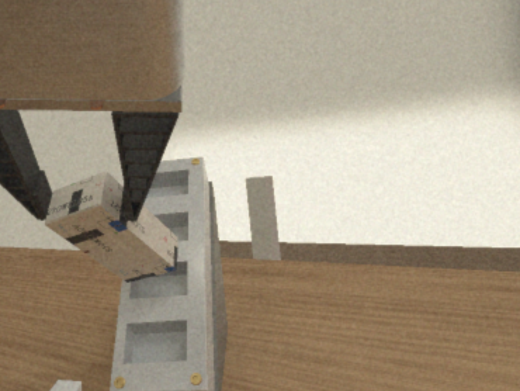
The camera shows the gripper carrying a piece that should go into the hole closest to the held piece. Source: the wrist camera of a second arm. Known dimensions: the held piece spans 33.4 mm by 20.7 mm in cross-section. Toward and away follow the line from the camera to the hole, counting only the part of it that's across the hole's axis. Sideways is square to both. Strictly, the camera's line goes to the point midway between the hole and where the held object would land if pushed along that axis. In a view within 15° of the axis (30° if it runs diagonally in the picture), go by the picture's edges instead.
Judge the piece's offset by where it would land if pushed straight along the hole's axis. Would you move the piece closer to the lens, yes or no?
Yes
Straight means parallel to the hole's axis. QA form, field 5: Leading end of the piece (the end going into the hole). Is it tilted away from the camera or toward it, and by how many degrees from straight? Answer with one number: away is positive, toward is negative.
-9°
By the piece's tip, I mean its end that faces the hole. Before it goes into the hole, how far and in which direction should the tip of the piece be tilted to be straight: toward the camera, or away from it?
9° away from the camera
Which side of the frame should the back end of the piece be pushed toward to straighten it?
Right
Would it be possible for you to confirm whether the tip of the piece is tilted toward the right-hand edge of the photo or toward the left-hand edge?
It is tilted toward the right-hand edge.
